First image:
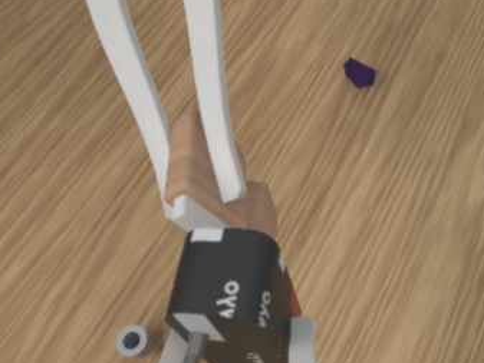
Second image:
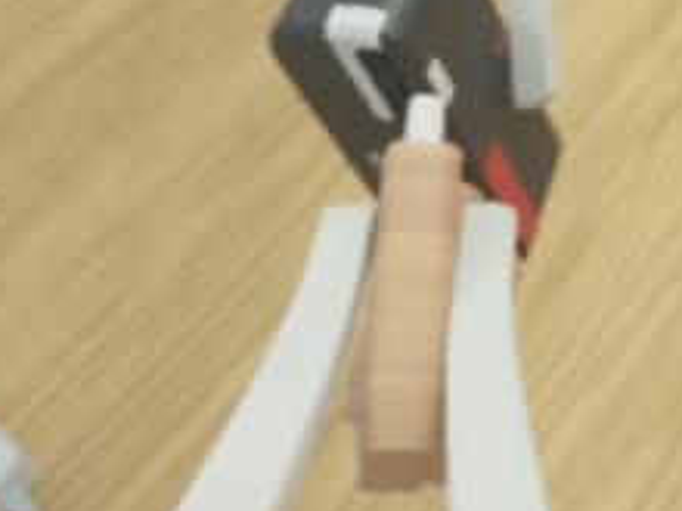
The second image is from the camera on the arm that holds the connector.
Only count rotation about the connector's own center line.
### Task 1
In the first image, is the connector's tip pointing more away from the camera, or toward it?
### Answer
Toward
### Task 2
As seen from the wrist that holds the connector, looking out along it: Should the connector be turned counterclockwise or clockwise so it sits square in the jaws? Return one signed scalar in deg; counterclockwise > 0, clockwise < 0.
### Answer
+11.2
